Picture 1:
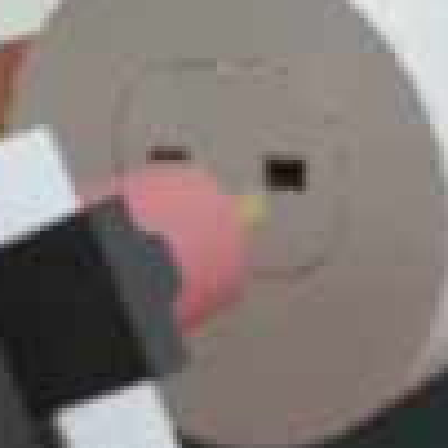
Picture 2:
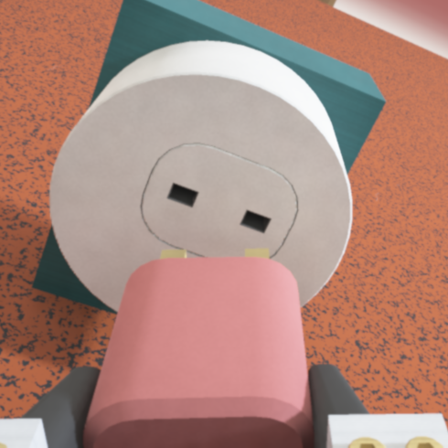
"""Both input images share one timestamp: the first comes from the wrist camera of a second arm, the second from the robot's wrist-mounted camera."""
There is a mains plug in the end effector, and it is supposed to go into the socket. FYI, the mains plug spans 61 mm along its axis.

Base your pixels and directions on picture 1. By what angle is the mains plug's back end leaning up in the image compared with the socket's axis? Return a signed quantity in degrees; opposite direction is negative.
-2

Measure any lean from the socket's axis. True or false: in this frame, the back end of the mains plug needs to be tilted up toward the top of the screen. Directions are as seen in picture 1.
True

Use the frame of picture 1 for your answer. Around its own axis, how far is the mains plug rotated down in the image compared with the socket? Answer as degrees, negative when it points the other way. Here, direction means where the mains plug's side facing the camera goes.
-23

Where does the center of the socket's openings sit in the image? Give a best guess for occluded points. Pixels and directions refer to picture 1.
(225, 169)

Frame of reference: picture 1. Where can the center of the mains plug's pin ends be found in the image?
(194, 227)

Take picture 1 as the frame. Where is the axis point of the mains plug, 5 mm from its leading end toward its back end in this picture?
(177, 236)

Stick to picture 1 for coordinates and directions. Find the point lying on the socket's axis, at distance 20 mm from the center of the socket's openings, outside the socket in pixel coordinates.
(154, 196)

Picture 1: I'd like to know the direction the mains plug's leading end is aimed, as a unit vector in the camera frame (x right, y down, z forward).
[0.60, -0.25, 0.76]

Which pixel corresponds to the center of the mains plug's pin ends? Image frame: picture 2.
(215, 254)

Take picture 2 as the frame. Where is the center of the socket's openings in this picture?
(219, 208)

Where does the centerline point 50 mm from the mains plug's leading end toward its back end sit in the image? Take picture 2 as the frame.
(203, 404)

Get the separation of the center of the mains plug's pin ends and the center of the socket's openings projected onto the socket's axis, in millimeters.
13.1 mm

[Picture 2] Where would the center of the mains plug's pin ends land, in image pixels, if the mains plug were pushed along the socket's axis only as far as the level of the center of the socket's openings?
(219, 229)

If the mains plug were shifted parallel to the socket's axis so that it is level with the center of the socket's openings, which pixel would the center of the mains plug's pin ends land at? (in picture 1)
(239, 209)

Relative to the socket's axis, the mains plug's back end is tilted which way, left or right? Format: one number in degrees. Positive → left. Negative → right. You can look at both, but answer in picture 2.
-1
